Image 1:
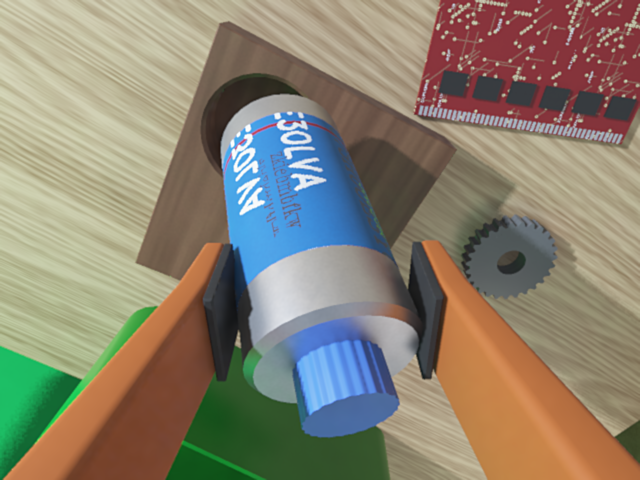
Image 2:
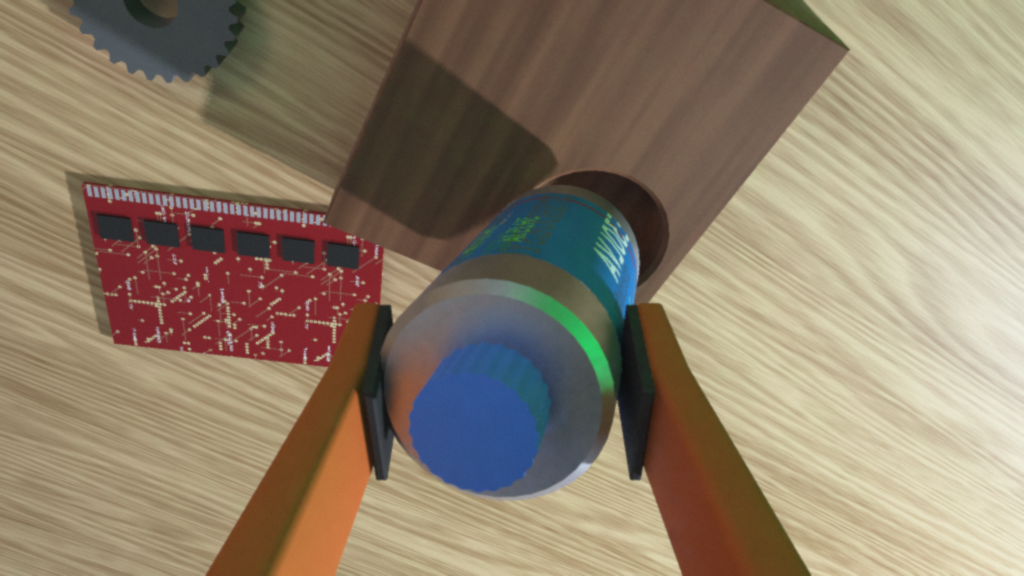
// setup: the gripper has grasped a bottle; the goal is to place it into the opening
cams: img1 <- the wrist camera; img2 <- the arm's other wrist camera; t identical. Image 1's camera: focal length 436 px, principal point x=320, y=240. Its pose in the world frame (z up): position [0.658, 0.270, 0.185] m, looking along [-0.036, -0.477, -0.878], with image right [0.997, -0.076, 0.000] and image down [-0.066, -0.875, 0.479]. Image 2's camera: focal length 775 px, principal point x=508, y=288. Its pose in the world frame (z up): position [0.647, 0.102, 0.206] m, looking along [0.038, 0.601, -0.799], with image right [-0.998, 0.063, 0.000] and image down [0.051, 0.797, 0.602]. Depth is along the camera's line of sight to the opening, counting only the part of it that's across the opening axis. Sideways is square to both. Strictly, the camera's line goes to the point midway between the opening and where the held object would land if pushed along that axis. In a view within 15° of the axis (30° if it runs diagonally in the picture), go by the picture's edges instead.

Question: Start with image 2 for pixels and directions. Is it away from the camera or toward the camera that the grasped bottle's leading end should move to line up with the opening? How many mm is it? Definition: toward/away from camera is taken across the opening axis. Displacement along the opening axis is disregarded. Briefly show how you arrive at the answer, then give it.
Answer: Image 2: leading end at x=562, y=259, opening at x=587, y=240
Image 1: leading end at x=280, y=146, opening at x=262, y=137
Let g be the gap along the axis, d the offset away from image 2's camera, and s the offset to the right in image 2
s ≈ -7.8 mm
In image 2 it looks 4.2 mm out along the axis: 0.56 g + 0.83 d + 0.03 s = 4.2
In image 1 it looks 0.0 mm out along the axis: 0.29 g - 0.78 d + 0.55 s = 0.0
Solving: g = 10.4 mm, d = -1.6 mm
Answer: 1.6 mm away
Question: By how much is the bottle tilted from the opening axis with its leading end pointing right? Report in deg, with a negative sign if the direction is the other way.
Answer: 9
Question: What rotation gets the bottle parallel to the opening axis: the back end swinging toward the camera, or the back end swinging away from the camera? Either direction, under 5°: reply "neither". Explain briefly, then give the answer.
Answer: Leading end at x=562, y=259
50 mm back along its center line: x=529, y=323
If it were straight, that would be at x=574, y=386
The difference has a component of 56.8 px toward the camera
At about 3.37 px/mm, that's 56.8 / 3.37 = 16.9 mm
Its back end leans asin(16.9 / 50) = 20° that way, so its leading end points away from the camera
Answer: away
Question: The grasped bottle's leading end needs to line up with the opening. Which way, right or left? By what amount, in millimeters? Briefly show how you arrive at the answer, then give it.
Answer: Leading end at x=562, y=259, opening at x=587, y=240
Gap along the axis ≈ 10.3 mm
Pushed straight in, it lands at x=560, y=239
Its miss has a component of 27.3 px left
Scale that way ≈ 3.48 px/mm
Offset = 27.3 / 3.48 = 7.8 mm
Answer: 7.8 mm right
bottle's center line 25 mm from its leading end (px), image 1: x=292, y=190
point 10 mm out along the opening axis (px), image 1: x=258, y=145
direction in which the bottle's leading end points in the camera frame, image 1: [-0.21, -0.71, 0.67]
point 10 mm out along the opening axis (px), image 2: x=590, y=260
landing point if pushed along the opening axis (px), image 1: x=282, y=138
